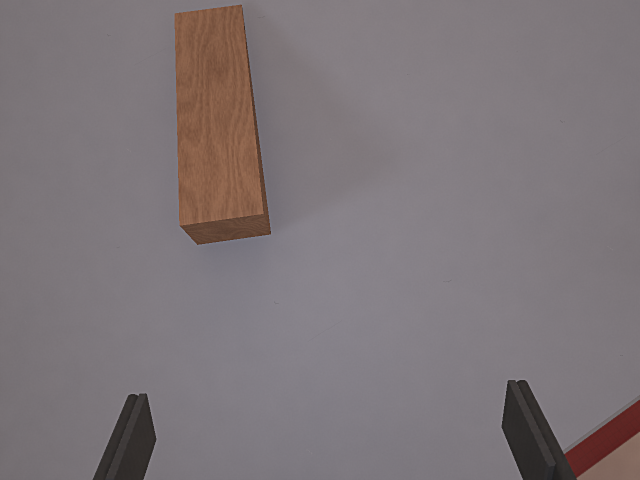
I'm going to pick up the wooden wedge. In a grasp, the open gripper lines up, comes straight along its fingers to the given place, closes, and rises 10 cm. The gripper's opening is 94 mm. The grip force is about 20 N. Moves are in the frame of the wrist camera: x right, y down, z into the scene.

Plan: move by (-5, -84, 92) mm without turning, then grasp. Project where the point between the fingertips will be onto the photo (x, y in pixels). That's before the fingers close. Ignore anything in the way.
(313, 149)

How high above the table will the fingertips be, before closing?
12 mm

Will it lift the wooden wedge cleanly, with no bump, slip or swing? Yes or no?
No

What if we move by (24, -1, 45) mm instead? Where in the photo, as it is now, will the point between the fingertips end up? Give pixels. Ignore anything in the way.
(396, 368)

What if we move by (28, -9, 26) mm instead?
(415, 356)

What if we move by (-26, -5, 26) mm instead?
(243, 370)

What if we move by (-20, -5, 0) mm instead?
(254, 391)

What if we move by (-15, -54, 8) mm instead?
(273, 210)

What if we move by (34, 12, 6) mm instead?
(450, 447)

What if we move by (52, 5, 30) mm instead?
(490, 398)
